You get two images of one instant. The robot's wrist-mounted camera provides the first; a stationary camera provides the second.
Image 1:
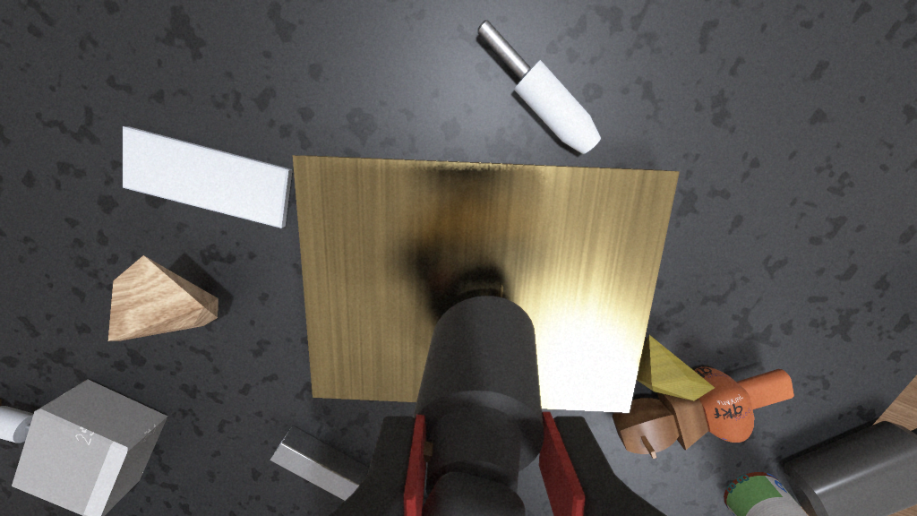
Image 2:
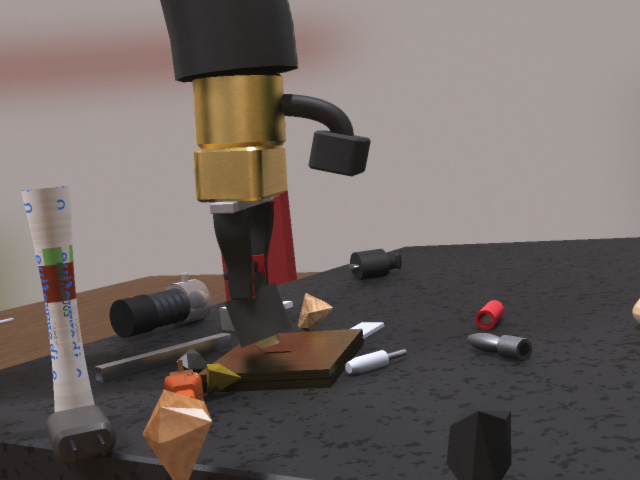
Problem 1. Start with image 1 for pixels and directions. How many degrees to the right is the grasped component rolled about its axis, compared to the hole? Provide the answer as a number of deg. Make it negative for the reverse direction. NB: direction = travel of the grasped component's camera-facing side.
16

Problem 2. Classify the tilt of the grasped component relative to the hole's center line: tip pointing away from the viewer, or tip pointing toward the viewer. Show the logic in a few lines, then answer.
Tip at (483,330)
50 mm back along its center line: (469,502)
If it were straight, that would be at (497,454)
The difference has a component of 54.9 px away from the viewer
At about 4.09 px/mm, that's 54.9 / 4.09 = 13.4 mm
Its back end leans asin(13.4 / 50) = 16° that way, so its tip points toward the viewer
=> toward

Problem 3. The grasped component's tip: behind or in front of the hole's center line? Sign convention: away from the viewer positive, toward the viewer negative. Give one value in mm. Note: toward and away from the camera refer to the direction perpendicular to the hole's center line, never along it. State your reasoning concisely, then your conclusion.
Image 1: tip at (483,330), hole at (494,309)
Image 2: tip at (269,346), hole at (277,352)
Let g be the gap along the axis, d the offset away from image 1's camera, and s the offset to the right in image 1
s ≈ -4.6 mm
In image 1 it looks 5.8 mm out along the axis: 0.41 g + 0.91 d + 0.04 s = 5.8
In image 2 it looks 4.5 mm out along the axis: 0.98 g + 0.02 d - 0.21 s = 4.5
Solving: g = 3.5 mm, d = 5.0 mm
=> 5.0

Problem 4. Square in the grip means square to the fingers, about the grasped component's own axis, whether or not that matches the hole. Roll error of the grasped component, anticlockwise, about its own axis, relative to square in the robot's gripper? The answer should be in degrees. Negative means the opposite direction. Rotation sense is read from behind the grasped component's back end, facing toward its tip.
-17

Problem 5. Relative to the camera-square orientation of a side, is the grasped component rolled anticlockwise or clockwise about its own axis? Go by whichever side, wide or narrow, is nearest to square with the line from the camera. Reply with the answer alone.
clockwise

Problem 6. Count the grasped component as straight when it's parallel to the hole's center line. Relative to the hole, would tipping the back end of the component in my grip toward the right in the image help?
Yes
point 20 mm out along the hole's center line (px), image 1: (500,339)
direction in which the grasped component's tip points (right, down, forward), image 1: [0.12, -0.55, 0.83]
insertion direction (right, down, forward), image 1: [0.02, -0.29, 0.96]
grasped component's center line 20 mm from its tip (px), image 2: (258,317)
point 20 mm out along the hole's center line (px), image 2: (274,321)
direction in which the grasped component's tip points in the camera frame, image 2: [0.36, 0.93, -0.07]
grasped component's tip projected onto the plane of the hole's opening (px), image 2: (270,351)
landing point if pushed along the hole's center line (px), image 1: (482,325)

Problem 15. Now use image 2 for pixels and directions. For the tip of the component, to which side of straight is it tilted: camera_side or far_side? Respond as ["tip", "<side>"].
["tip", "camera_side"]

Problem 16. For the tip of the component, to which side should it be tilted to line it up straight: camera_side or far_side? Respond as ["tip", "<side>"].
["tip", "far_side"]
